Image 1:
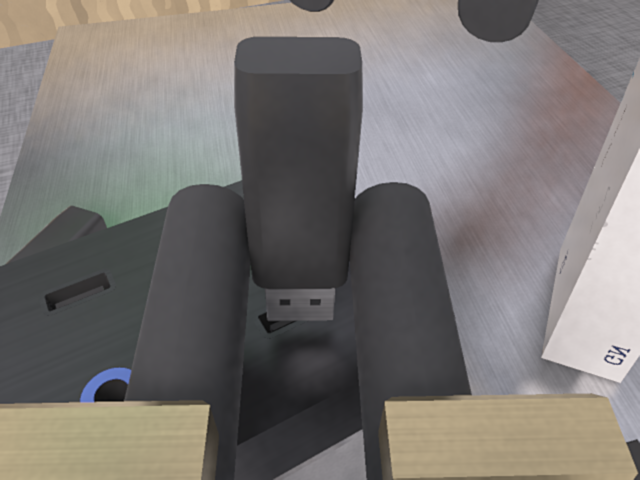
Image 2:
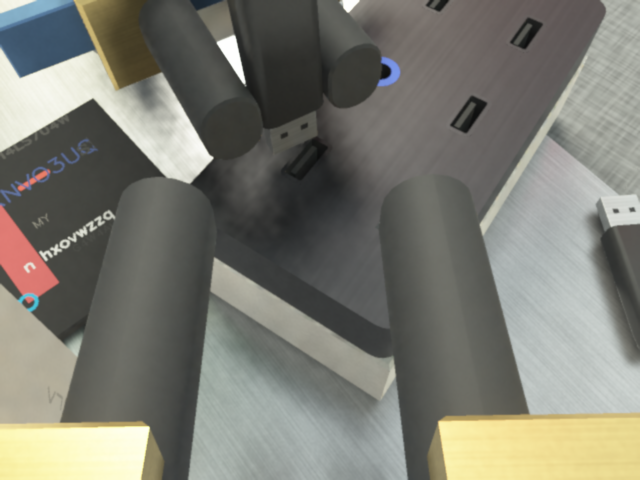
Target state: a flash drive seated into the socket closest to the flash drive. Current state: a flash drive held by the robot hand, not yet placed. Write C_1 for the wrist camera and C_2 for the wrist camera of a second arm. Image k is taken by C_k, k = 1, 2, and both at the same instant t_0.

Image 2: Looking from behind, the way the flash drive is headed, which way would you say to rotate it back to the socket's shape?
Counterclockwise.
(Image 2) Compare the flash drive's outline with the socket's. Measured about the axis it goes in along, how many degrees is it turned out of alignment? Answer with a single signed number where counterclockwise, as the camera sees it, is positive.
-28 degrees
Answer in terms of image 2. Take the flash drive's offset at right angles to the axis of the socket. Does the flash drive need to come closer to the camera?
Yes.
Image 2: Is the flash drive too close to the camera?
No.
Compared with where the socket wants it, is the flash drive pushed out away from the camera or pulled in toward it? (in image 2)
Pushed out
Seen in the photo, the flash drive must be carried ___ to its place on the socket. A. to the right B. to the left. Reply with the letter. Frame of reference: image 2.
A
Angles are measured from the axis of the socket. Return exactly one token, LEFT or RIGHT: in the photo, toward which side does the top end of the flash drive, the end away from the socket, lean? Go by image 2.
LEFT
